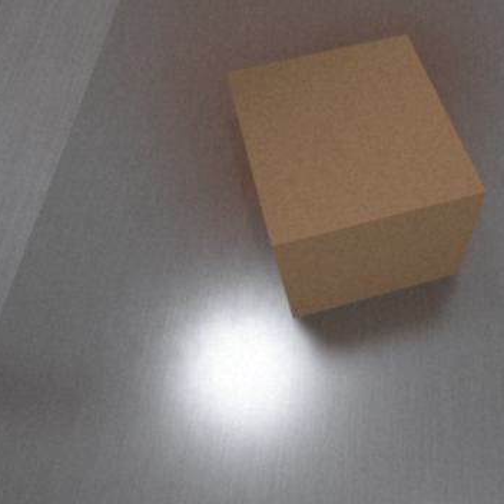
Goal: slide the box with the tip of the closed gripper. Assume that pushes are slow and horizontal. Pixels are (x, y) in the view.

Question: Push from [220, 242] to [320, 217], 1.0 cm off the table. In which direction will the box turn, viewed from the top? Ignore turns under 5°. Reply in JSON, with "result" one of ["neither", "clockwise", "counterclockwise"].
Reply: {"result": "neither"}
